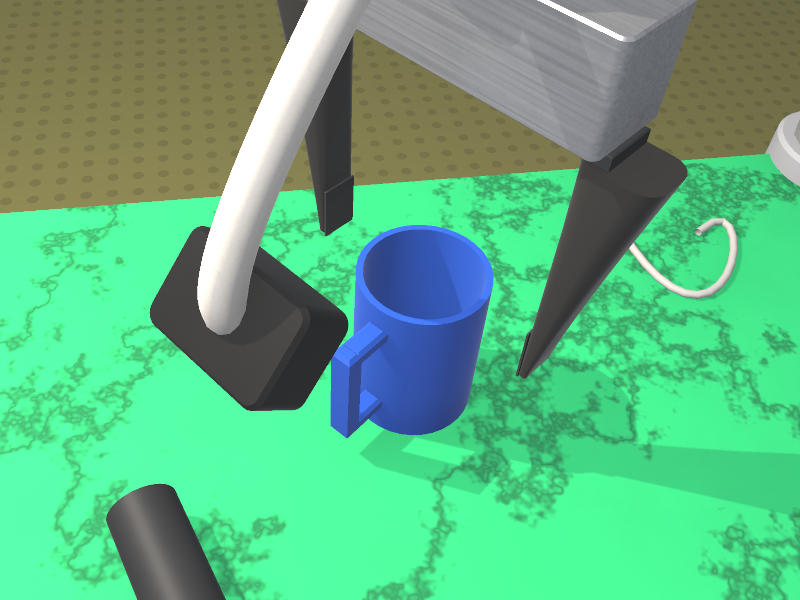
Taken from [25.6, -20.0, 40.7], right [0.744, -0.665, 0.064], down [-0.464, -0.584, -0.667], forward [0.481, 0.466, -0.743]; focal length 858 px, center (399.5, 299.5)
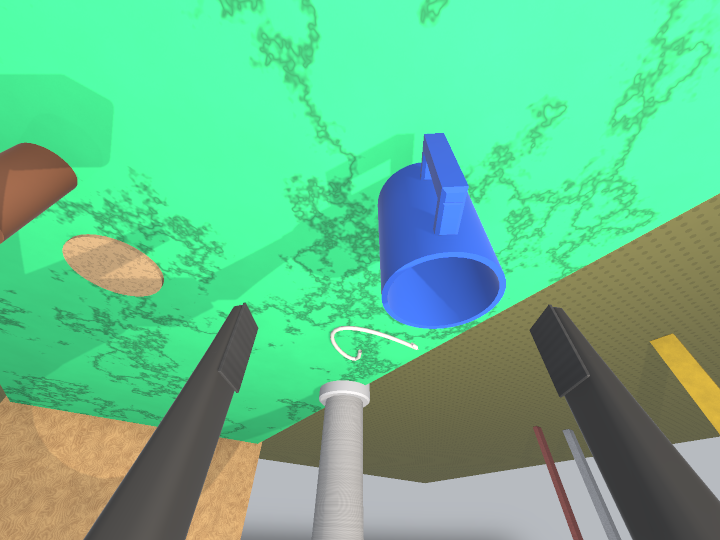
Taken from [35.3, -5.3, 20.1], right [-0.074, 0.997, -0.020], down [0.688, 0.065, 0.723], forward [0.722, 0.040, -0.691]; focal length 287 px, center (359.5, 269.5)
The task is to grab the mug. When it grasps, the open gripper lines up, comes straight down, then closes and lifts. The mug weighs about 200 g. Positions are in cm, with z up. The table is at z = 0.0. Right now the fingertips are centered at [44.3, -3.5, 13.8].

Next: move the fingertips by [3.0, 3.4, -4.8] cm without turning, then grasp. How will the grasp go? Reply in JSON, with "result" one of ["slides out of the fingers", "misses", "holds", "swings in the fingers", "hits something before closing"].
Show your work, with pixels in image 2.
Open fingertips: [345, 279] and [534, 280]
Their height above the table: 8.9 cm
Way in: clear.
The fingers overlap it by 0.6 cm from their tips.
Width at the pads: 6.8 cm
Once gripped, the pads press on it head-on.
Weight: about 200 g
Center of mass: [429, 229], 0.1 cm horizontally from the middle of where it's gripped
The pads can hold that.
Answer: {"result": "holds"}

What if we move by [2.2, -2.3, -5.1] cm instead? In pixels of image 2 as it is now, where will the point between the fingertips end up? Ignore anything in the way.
[339, 259]

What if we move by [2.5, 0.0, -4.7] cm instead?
[381, 270]

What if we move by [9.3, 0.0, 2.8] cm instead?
[369, 457]

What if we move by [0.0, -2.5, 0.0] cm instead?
[326, 312]

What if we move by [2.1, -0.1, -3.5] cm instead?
[380, 283]

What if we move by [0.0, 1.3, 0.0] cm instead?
[428, 318]

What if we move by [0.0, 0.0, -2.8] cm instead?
[389, 264]

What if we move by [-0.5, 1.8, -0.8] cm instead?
[440, 294]
